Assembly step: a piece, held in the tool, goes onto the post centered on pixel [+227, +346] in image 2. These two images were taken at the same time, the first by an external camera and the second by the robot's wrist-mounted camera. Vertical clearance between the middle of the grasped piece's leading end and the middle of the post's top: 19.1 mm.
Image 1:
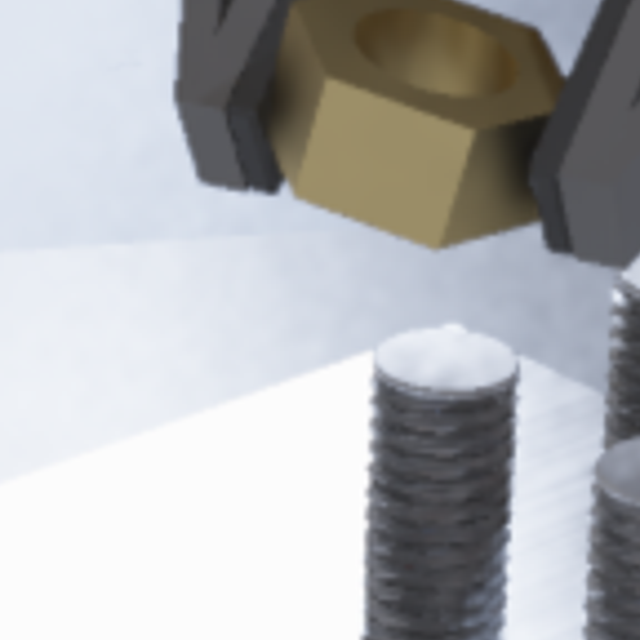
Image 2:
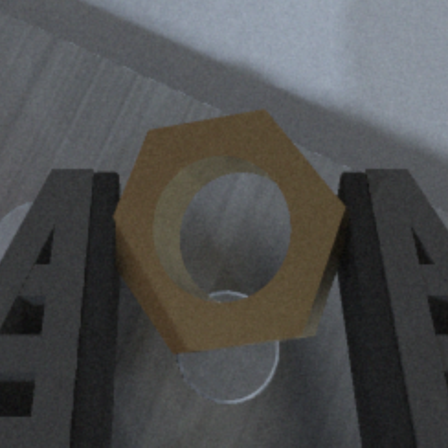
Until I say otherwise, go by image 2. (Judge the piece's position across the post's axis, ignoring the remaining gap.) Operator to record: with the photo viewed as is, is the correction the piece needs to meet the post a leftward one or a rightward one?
Leftward

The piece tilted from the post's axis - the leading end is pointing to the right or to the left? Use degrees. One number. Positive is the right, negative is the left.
13.5

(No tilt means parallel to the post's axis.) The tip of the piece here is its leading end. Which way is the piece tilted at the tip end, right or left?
Right

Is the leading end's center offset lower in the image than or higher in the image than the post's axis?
higher
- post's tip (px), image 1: [446, 358]
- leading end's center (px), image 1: [399, 172]
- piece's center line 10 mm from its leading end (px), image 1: [435, 54]
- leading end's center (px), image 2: [241, 237]
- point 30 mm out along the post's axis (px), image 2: [243, 355]
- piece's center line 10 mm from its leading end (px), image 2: [221, 227]
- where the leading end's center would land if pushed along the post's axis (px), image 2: [231, 250]
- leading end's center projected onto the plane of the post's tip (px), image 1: [388, 408]

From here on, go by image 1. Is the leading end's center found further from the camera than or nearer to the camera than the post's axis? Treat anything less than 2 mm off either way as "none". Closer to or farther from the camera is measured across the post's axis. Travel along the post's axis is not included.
nearer

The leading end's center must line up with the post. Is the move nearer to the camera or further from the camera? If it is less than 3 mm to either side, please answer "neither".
further
